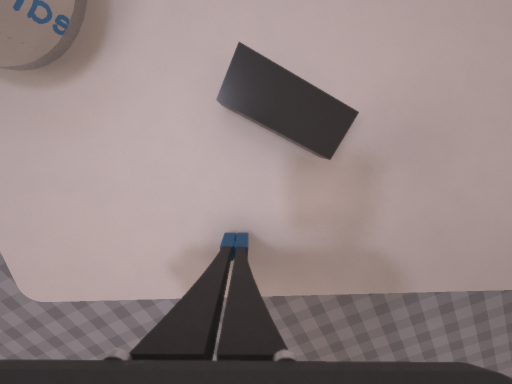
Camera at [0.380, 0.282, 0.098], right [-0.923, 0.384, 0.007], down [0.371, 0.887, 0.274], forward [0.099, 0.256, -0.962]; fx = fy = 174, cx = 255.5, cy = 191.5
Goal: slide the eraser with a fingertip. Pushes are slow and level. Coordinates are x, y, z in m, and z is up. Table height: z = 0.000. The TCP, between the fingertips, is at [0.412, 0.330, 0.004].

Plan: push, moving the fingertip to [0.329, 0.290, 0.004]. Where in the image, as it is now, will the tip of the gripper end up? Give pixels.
[354, 118]

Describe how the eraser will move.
It slides, and turns counterclockwise by about 35° (seen from above).

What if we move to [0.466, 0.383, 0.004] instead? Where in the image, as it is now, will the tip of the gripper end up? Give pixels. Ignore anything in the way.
[198, 326]

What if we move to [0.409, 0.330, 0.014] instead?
[240, 246]
